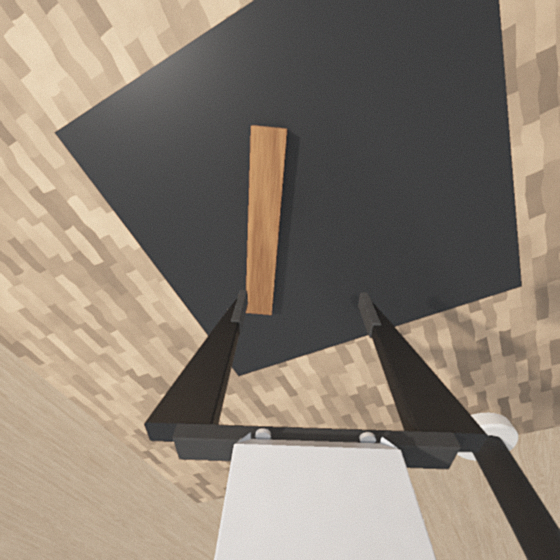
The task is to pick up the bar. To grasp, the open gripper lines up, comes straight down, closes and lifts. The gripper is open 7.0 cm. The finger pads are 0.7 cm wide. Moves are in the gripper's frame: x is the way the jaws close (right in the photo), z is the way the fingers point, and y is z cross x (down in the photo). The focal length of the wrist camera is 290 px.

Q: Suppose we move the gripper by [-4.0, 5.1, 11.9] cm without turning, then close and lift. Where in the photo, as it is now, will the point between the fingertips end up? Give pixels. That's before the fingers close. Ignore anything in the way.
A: [259, 276]

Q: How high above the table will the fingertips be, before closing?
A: 0.9 cm

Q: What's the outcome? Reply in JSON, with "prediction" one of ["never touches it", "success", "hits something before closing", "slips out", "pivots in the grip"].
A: {"prediction": "success"}

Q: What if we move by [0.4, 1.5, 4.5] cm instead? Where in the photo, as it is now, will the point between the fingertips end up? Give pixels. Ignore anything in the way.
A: [305, 282]

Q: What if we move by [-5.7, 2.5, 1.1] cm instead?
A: [221, 316]
